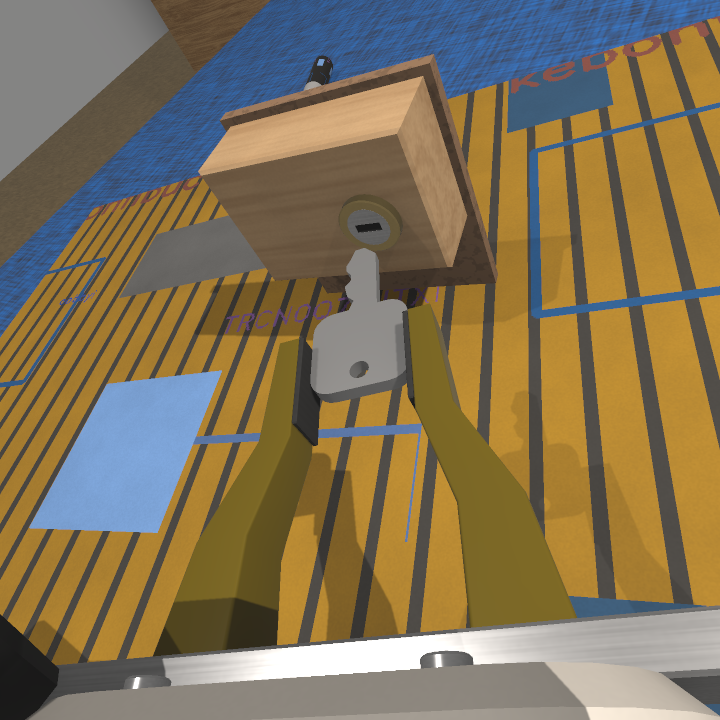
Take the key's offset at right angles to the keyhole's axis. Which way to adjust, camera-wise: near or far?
Far.

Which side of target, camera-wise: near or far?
Near.

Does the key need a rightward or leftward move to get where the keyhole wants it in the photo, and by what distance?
Leftward, 0.9 mm

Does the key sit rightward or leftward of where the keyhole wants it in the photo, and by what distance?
Rightward, 0.9 mm

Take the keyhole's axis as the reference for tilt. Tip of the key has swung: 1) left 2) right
1

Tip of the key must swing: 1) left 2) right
2

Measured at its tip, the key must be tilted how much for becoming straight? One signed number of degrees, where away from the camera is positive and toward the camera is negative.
-11°
